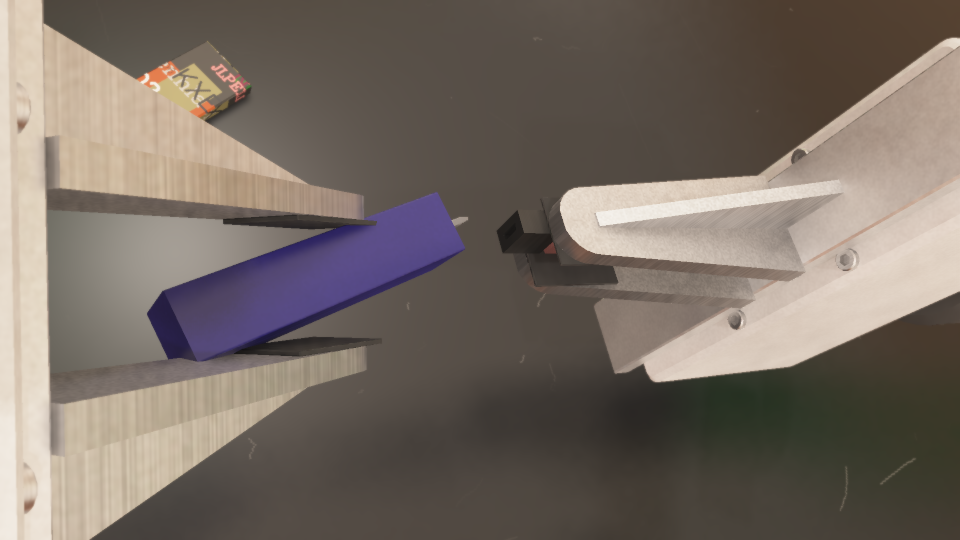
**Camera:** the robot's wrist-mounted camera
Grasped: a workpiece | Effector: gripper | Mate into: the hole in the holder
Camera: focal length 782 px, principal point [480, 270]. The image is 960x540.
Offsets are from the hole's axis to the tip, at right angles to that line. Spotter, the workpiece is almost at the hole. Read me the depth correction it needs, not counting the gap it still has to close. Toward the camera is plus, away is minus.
+2.3 mm
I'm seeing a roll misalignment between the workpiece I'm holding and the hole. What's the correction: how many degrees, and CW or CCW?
9° CCW
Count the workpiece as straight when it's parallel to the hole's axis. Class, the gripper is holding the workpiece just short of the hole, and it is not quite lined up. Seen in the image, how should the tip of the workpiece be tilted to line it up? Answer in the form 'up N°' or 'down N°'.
down 18°
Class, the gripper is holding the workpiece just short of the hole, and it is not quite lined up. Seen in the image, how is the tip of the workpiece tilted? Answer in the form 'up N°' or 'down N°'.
up 18°
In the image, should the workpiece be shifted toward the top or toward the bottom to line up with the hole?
Toward the bottom
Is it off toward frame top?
Yes
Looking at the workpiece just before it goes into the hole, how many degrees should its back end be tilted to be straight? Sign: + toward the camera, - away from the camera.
-10°
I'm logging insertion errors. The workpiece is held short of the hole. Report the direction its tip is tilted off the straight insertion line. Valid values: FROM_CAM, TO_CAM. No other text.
FROM_CAM
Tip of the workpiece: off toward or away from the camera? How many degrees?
Away, 10°
